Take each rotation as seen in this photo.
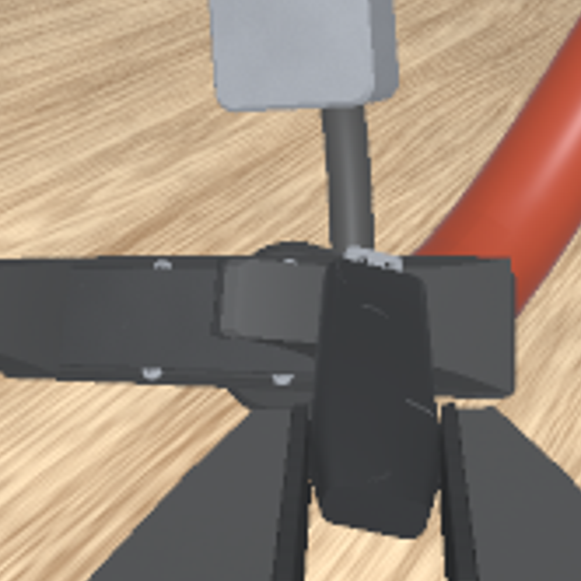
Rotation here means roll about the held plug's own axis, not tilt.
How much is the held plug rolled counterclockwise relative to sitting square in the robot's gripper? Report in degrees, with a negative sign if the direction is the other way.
-15.6
